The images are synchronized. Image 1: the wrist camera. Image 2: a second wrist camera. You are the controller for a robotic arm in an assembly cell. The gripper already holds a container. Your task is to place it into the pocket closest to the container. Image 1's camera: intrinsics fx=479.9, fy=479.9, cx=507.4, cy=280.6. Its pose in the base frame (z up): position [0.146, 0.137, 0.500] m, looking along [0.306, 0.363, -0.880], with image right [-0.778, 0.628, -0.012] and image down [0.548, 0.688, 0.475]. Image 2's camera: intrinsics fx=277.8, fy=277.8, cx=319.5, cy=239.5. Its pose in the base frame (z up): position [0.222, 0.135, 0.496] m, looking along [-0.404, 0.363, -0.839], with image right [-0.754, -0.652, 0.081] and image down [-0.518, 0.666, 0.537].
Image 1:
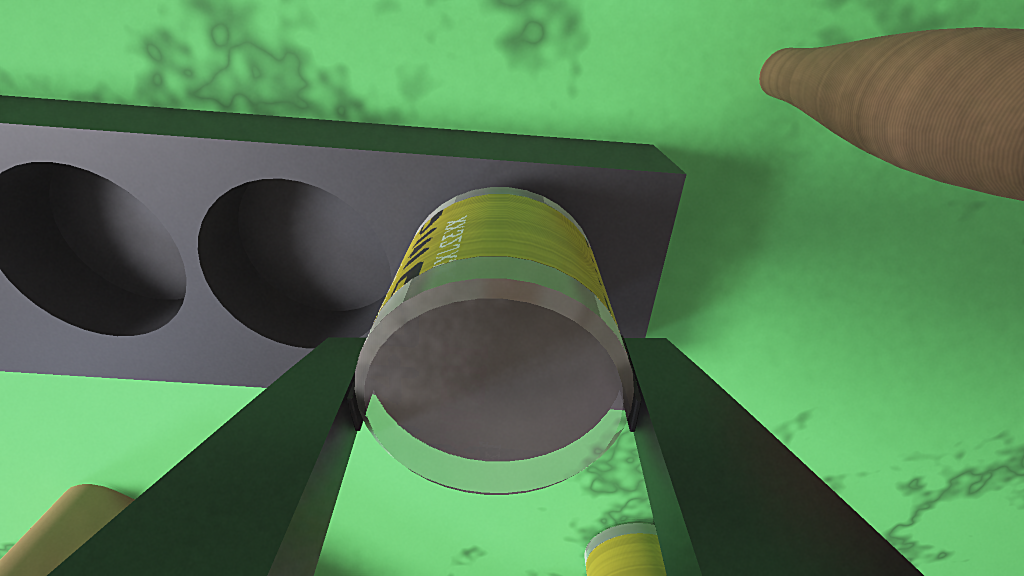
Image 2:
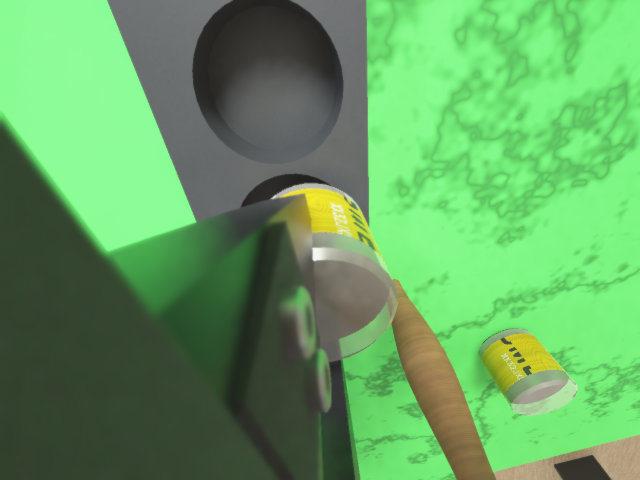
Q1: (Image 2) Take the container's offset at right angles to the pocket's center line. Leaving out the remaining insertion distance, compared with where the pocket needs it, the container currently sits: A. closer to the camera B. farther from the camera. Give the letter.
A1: A
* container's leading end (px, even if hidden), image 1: (500, 274)
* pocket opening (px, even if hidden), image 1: (501, 285)
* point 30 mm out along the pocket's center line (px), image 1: (498, 359)
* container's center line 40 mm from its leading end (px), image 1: (494, 389)
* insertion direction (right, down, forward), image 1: [0.01, -0.48, 0.88]
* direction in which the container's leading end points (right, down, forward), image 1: [0.01, -0.48, 0.88]
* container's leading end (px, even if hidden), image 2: (311, 232)
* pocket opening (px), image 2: (295, 228)
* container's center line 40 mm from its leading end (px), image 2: (318, 306)
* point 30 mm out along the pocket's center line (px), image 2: (295, 273)
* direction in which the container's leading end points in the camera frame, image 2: [-0.08, -0.54, 0.84]
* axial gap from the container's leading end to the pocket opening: 6.1 mm
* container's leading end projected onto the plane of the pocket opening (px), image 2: (310, 225)
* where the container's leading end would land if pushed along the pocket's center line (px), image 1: (501, 262)
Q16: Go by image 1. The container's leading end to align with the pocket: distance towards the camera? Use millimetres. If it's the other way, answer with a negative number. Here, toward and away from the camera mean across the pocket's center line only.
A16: -6.4
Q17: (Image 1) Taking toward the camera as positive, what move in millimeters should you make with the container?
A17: -6.4 mm
